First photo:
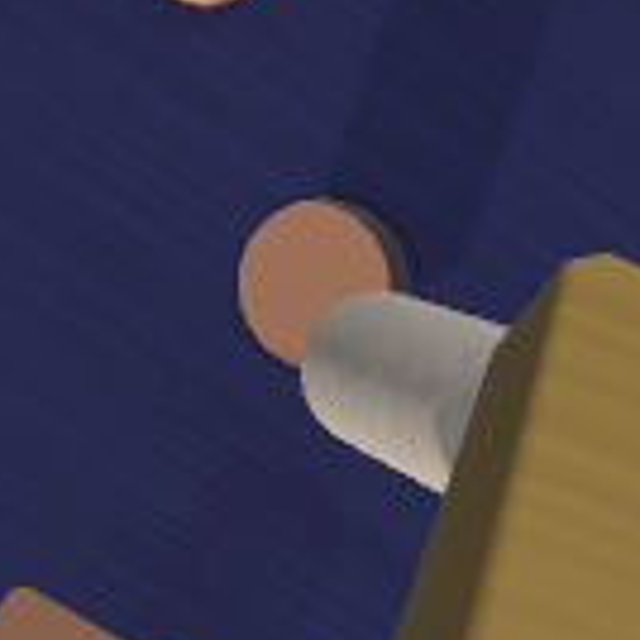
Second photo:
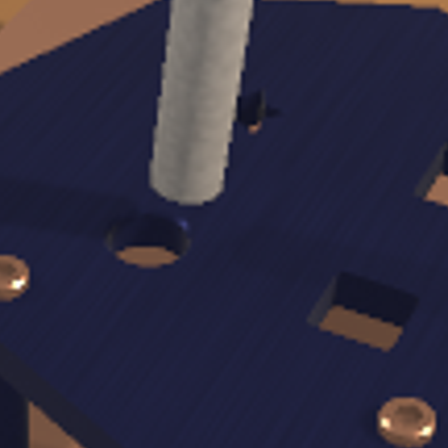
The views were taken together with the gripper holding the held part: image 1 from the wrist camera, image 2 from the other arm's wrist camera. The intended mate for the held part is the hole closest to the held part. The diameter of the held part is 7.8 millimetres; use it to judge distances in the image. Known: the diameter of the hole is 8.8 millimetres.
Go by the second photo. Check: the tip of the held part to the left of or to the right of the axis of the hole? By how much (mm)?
3.8 mm right
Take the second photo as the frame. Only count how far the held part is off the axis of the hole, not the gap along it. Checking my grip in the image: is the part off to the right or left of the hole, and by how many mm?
Right, 3.8 mm
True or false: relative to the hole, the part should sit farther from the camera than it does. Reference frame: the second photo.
False
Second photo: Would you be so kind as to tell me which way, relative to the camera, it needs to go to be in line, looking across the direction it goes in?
Toward the camera
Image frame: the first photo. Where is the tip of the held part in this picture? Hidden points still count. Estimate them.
[381, 370]
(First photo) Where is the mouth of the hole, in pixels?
[328, 286]
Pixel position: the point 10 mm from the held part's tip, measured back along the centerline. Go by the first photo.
[435, 393]
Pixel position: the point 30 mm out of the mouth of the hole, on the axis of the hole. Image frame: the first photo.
[500, 293]
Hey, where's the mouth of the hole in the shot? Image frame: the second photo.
[148, 236]
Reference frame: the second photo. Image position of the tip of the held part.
[186, 180]
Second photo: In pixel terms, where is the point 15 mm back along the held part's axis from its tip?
[204, 59]
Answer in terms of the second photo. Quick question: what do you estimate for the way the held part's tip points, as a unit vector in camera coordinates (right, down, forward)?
[-0.07, 0.67, 0.74]
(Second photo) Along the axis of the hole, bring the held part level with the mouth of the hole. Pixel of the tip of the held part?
[183, 228]
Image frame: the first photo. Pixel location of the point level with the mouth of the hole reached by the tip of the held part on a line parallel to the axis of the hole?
[349, 365]
